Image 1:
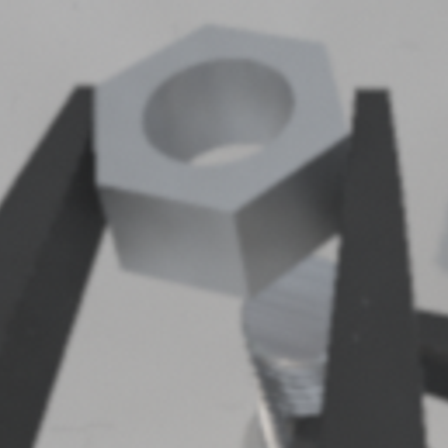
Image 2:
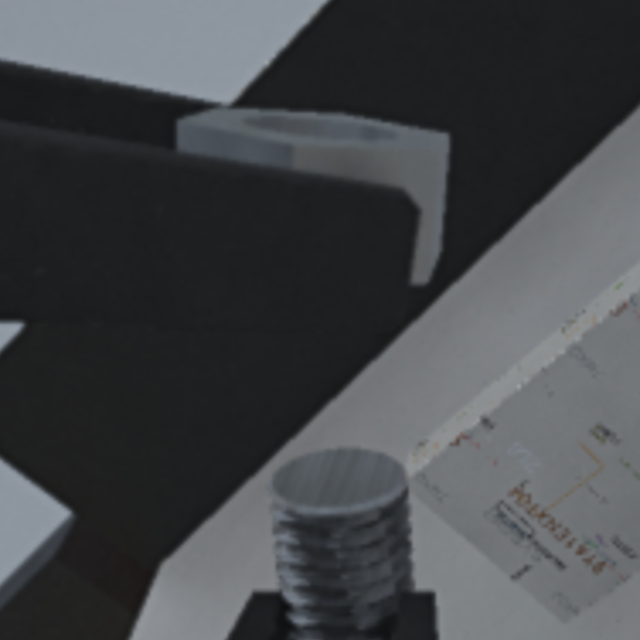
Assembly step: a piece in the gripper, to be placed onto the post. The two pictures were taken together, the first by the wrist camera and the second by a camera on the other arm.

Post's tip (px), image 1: (301, 307)
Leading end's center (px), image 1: (234, 196)
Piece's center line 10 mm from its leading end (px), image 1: (222, 132)
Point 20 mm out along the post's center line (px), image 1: (291, 216)
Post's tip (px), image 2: (338, 476)
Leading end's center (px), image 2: (316, 255)
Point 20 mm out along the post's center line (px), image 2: (324, 307)
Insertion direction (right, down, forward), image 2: [0.00, 0.91, 0.41]
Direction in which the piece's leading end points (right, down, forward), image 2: [-0.11, 0.94, 0.33]
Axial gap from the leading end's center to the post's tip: 23.8 mm
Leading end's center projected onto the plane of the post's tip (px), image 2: (332, 453)
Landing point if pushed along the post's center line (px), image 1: (253, 306)
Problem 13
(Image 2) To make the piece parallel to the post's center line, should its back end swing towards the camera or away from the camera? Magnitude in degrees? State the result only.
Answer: Towards, 3.2 degrees
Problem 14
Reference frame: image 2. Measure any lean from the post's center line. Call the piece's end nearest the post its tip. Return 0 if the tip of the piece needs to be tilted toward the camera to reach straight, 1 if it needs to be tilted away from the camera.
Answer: 1
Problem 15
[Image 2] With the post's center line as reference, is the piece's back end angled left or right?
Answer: Right
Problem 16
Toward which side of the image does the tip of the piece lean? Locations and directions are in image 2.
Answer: Left
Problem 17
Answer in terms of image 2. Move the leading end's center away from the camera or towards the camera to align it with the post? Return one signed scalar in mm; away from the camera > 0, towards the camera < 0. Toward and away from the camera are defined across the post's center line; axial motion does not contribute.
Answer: -6.1
